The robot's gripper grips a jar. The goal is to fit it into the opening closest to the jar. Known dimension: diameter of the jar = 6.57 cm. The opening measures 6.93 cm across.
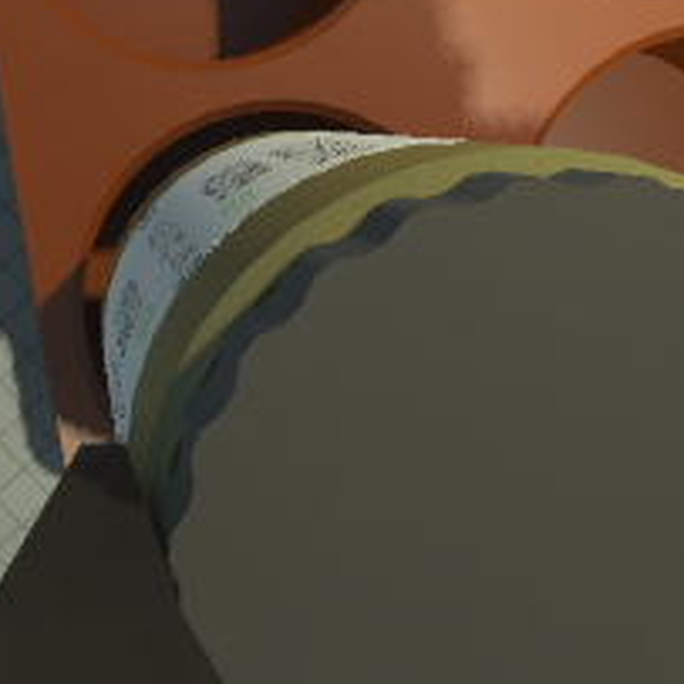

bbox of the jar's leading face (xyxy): [112, 142, 466, 491]
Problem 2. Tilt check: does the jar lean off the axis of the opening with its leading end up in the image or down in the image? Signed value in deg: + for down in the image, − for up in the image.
0
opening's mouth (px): (277, 305)
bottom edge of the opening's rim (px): (274, 495)
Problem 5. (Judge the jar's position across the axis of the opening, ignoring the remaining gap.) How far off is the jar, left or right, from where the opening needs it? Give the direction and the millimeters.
1 mm right
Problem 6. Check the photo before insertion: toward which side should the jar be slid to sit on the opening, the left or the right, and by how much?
The left, 1 mm
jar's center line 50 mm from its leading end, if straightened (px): (349, 369)
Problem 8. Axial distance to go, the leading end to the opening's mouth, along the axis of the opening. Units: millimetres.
Hard to tell when looking along the axis: roughly 2 to 29 mm. A side view would help.
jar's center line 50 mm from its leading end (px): (344, 369)
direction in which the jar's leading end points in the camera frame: [0.02, -0.09, 1.00]
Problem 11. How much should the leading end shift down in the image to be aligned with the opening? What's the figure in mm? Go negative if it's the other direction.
-2
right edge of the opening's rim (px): (471, 305)
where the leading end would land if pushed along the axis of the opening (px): (283, 315)
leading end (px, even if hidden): (289, 319)
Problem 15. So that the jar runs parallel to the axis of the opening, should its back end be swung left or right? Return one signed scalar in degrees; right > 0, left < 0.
1
